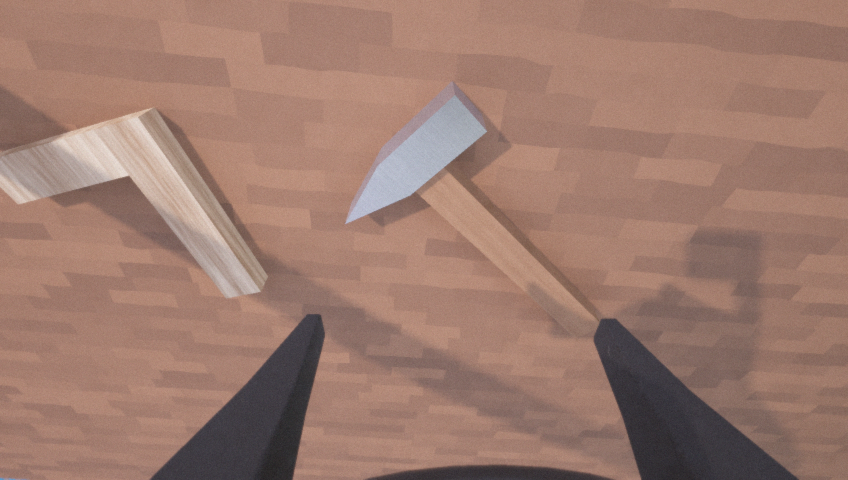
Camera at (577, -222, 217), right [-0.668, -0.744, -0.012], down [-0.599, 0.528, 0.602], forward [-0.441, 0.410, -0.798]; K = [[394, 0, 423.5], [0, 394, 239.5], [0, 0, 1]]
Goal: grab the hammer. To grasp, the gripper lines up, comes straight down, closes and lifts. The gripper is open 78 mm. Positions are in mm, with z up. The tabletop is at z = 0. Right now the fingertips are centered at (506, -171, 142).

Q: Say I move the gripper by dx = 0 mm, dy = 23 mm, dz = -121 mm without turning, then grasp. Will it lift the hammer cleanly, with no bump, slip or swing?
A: Yes

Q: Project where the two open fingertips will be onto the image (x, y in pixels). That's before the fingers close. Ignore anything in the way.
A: (343, 174) and (484, 176)

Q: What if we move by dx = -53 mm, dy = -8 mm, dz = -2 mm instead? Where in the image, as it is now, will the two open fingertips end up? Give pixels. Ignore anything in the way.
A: (460, 386) and (690, 390)

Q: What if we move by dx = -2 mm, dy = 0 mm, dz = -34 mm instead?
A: (348, 254) and (568, 257)

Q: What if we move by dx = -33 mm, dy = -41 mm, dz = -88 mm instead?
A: (477, 172) and (648, 175)

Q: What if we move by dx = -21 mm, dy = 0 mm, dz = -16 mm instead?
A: (380, 318) and (609, 321)

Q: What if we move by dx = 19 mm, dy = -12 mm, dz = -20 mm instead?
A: (313, 220) and (579, 224)

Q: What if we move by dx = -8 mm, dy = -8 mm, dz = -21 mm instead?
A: (372, 276) and (610, 280)
